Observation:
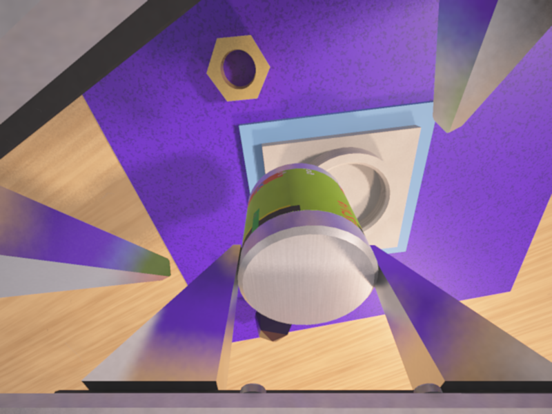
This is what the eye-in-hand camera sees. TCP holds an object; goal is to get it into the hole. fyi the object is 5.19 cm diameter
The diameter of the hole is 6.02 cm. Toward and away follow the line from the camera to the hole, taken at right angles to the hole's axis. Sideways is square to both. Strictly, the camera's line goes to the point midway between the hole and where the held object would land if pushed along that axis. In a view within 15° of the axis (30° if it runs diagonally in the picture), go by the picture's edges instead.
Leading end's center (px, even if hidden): (295,206)
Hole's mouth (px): (346,203)
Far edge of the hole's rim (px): (358,232)
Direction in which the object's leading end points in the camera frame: [0.00, -0.55, 0.84]
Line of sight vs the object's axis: 32°
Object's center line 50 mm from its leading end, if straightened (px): (314,272)
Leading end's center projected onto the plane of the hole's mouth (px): (287,176)
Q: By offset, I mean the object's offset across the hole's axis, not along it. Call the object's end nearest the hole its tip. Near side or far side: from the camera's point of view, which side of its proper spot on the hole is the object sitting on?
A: Near side
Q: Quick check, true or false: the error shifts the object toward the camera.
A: True
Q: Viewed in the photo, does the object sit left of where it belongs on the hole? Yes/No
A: Yes
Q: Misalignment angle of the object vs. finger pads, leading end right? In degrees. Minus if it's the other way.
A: 0
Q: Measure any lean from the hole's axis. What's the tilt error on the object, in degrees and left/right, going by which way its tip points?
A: 4° right
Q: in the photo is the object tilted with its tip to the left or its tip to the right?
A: right
